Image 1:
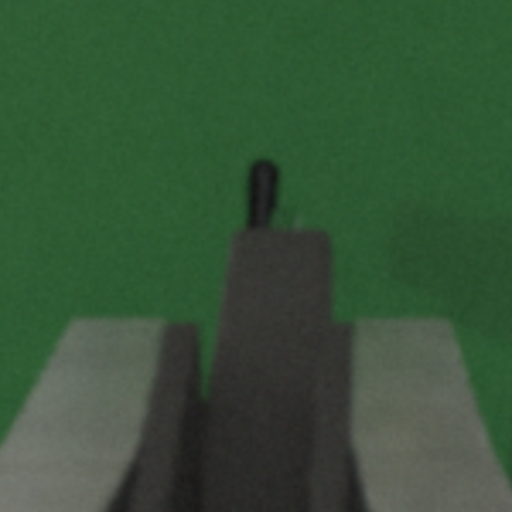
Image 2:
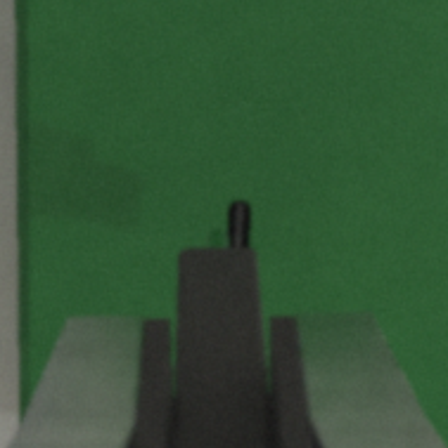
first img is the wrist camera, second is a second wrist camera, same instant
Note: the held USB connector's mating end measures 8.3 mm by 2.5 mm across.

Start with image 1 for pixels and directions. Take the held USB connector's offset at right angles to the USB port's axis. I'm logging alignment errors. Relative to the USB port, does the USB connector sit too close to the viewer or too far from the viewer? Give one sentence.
It sits too far from the viewer.

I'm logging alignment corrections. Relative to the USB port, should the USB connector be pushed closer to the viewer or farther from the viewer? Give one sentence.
It should be pushed closer to the viewer.

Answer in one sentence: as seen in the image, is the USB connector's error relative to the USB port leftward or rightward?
Its error is rightward.

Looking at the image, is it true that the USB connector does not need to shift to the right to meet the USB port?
Yes

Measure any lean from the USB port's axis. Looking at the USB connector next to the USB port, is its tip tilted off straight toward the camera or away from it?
Its tip is tilted off toward the camera.

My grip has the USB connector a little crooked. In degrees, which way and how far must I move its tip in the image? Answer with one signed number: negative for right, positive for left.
2°

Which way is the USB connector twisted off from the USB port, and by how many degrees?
Counterclockwise, 4°
